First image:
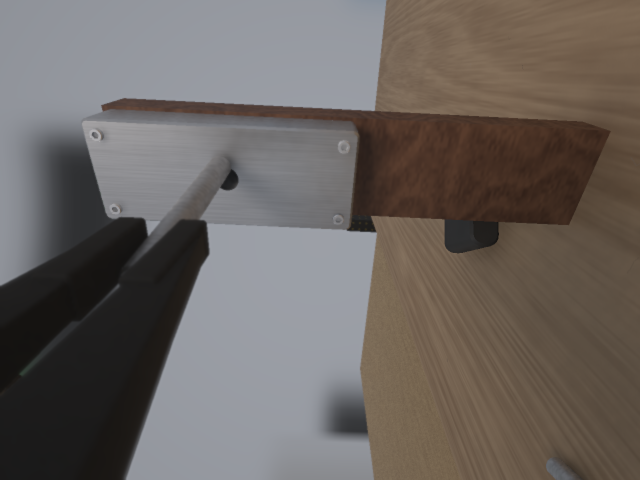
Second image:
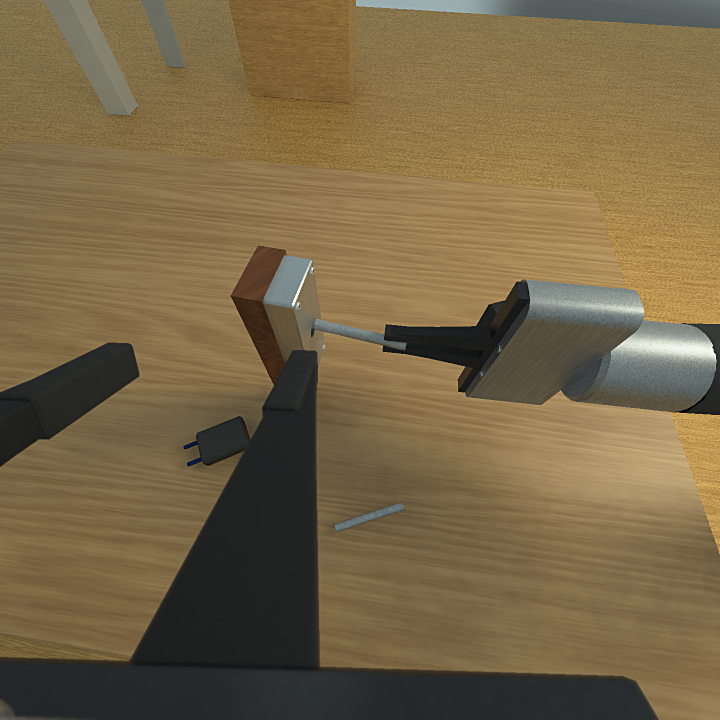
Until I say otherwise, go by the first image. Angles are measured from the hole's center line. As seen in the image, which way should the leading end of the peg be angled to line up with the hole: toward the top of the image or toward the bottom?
bottom
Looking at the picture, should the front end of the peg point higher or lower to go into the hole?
lower
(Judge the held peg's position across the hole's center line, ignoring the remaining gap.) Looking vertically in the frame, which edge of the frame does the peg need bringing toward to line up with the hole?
The bottom edge
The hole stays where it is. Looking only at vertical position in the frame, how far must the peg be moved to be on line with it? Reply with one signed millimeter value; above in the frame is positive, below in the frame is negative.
-5.4 mm
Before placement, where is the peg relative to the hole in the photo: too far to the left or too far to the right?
It's too far to the left.
